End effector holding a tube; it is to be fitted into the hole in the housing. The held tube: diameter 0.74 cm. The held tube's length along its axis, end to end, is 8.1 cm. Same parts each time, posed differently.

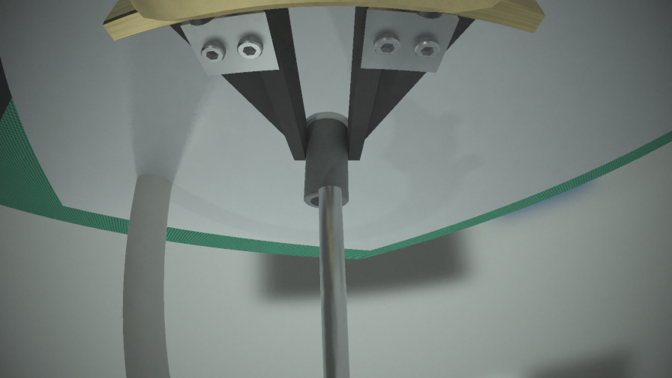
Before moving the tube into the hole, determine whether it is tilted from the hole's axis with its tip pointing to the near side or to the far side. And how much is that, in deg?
far side, 3 degrees
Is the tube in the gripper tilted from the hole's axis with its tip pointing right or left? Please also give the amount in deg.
left, 2 degrees
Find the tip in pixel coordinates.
[329, 190]
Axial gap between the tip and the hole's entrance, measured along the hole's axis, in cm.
0.04 cm

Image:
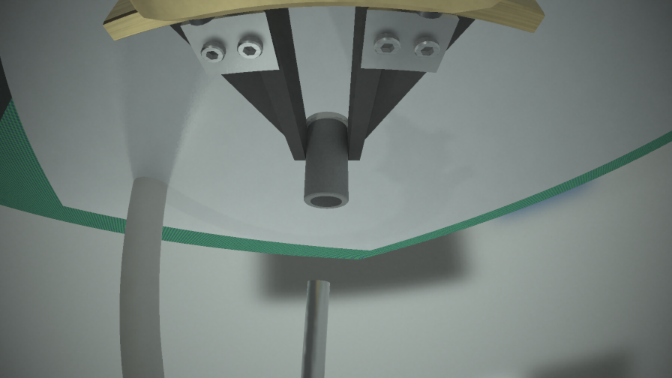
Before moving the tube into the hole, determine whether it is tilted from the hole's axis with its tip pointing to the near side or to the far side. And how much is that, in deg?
far side, 8 degrees
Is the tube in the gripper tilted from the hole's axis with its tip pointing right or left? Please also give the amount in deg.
right, 3 degrees
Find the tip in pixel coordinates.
[318, 282]
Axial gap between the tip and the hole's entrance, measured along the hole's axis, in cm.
2.87 cm

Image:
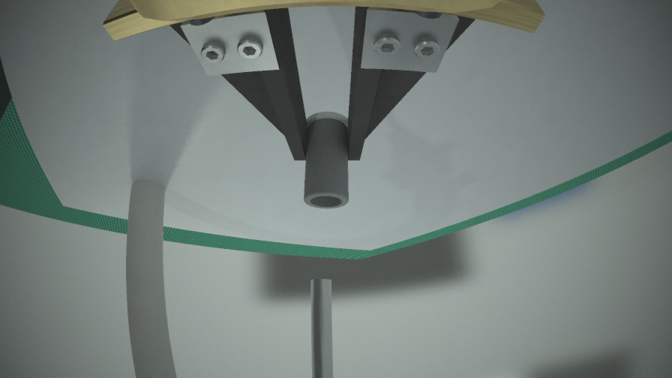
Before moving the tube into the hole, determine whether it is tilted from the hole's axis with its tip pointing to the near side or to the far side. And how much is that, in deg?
far side, 1 degree
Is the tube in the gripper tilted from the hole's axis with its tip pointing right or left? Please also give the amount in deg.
left, 1 degree
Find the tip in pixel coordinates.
[321, 280]
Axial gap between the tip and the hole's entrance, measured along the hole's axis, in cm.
2.73 cm
